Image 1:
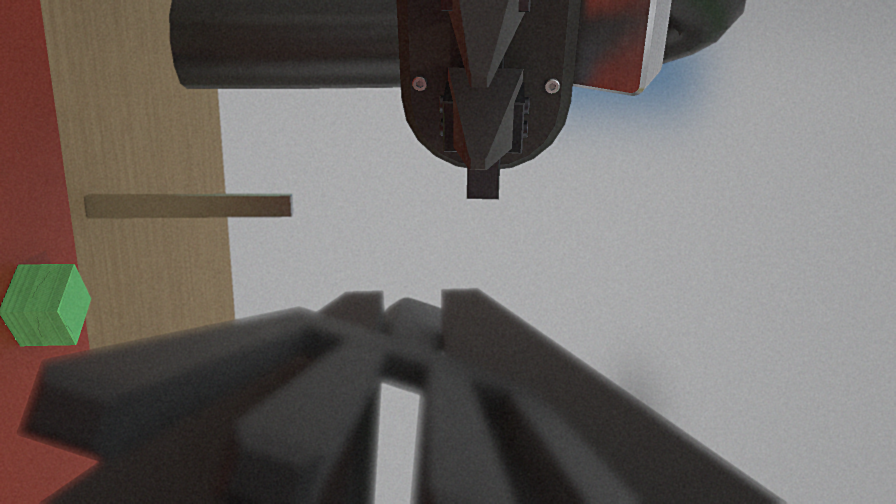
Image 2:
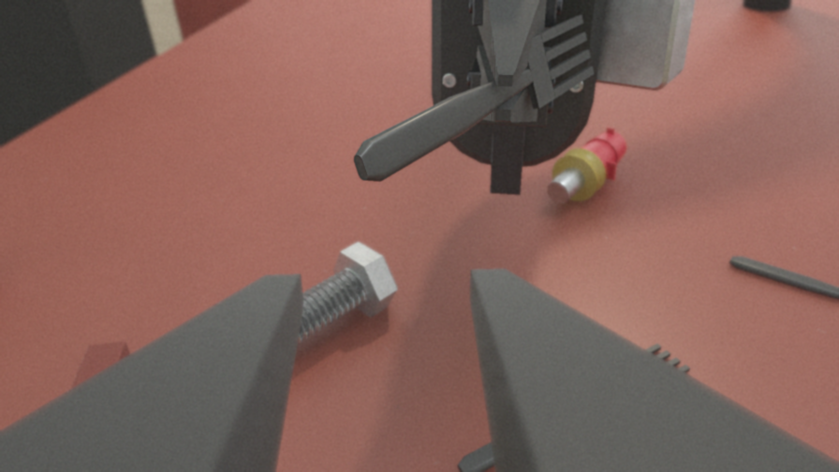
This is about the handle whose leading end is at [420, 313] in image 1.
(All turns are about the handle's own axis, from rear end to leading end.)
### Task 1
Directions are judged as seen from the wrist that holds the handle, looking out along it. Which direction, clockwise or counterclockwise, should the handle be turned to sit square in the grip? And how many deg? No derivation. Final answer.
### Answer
counterclockwise, 20 deg
